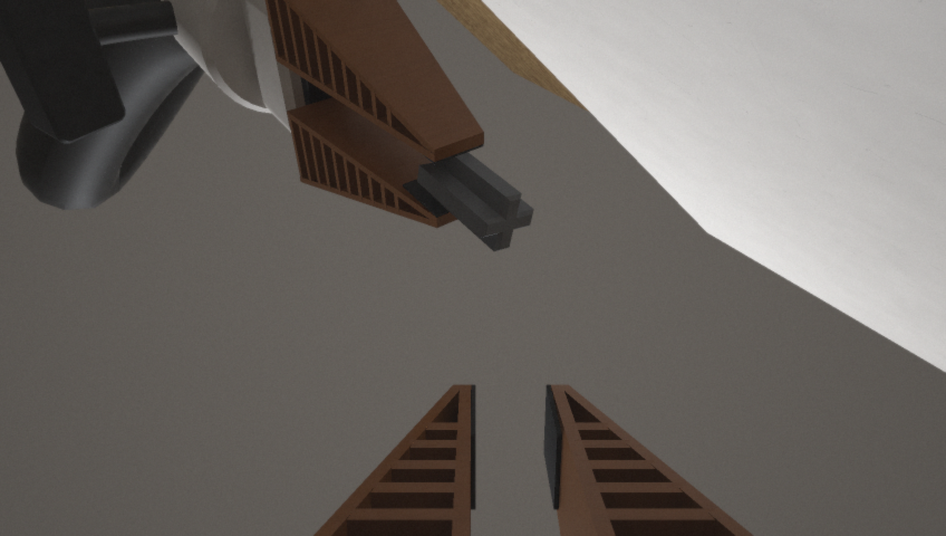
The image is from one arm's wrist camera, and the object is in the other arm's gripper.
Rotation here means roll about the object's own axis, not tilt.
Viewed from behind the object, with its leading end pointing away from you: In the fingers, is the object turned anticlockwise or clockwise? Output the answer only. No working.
Anticlockwise
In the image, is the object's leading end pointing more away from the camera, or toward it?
Toward
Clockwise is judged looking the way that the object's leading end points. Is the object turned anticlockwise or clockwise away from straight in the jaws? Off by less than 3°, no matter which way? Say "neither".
Anticlockwise
